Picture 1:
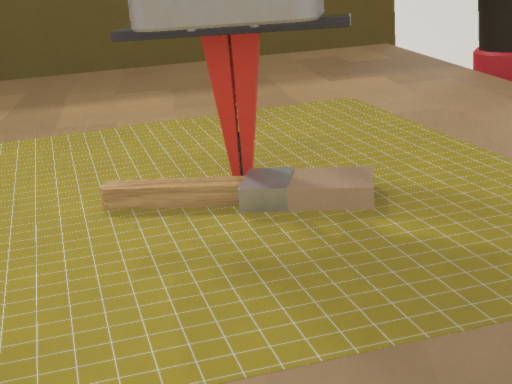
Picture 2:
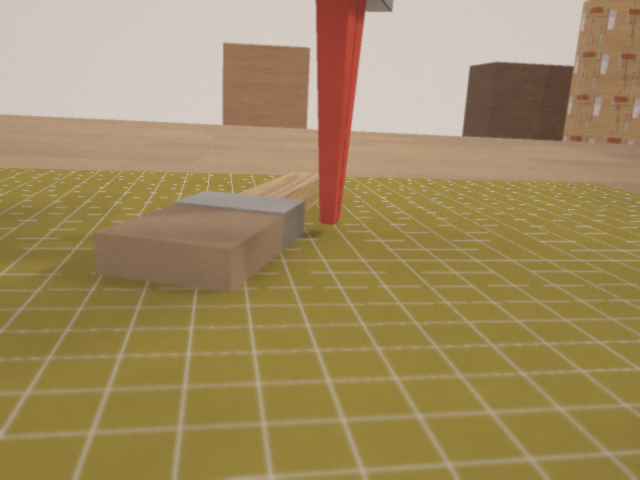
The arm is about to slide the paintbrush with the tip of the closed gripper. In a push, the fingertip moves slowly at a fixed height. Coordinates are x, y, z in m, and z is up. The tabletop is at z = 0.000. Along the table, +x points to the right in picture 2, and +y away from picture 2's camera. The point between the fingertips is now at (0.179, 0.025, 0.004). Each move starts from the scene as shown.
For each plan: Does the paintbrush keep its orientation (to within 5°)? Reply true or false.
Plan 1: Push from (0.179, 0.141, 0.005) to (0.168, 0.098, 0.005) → true
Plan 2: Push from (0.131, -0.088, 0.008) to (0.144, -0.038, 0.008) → true
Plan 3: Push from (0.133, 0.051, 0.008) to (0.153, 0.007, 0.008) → true
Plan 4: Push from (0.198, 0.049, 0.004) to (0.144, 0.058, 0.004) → false
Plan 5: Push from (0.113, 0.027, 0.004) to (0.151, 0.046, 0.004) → false
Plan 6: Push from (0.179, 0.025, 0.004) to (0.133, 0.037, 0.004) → false
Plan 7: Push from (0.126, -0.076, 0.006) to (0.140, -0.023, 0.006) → true
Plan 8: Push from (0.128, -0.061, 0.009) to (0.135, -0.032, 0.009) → true
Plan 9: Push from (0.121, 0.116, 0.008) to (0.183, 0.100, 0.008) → false
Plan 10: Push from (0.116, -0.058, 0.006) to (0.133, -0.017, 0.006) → true
